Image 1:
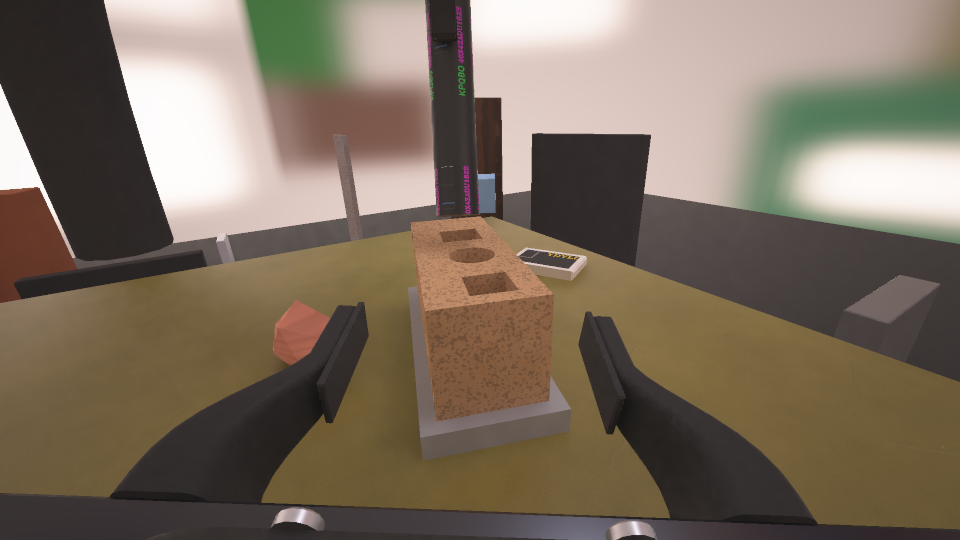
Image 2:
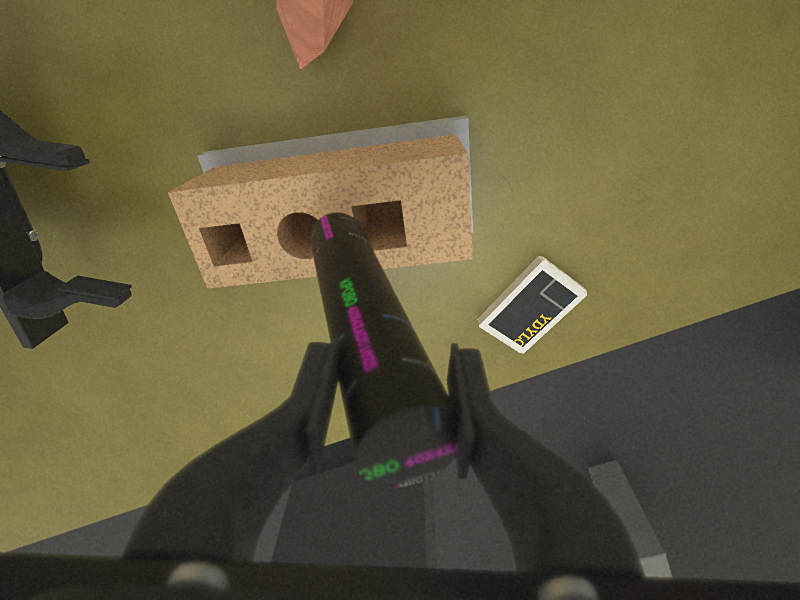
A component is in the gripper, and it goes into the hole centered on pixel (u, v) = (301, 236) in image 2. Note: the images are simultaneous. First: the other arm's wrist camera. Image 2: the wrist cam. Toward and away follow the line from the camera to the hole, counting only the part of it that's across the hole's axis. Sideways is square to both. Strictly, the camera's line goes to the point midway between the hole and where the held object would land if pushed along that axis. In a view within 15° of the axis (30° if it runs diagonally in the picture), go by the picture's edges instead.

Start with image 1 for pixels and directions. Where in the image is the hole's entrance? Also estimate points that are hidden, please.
(471, 254)
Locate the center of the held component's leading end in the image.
(458, 215)
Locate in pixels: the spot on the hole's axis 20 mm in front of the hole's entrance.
(469, 211)
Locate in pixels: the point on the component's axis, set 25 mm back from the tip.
(455, 161)
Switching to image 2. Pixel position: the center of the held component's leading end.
(337, 238)
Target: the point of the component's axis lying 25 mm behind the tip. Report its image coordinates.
(347, 266)
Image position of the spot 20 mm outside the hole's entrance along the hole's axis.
(290, 256)
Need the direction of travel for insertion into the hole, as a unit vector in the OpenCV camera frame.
[0.01, -0.50, 0.86]
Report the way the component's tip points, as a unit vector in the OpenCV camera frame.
[-0.26, -0.50, 0.83]
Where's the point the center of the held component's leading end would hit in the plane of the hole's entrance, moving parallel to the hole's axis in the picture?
(342, 225)
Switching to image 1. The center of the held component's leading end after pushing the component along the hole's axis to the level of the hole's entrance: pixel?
(459, 244)
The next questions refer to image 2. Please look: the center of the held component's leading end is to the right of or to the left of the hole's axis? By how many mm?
13 mm right
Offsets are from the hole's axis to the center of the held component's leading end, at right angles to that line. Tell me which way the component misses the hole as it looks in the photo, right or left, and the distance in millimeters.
Right, 13 millimeters
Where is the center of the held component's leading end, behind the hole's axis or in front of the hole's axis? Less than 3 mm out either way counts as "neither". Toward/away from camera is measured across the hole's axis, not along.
in front
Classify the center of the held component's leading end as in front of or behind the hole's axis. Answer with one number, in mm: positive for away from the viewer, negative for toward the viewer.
-13
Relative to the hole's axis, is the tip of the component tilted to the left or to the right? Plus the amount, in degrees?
14° left
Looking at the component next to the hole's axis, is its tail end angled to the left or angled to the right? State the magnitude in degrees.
14° right
